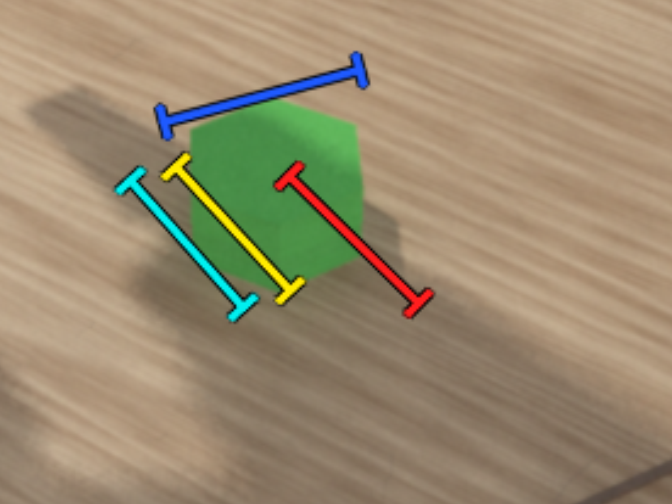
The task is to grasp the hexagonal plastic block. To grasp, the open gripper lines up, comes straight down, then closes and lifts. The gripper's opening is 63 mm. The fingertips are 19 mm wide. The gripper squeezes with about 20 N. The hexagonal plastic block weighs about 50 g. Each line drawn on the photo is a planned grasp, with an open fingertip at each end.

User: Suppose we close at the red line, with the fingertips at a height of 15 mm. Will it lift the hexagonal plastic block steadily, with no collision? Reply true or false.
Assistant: false
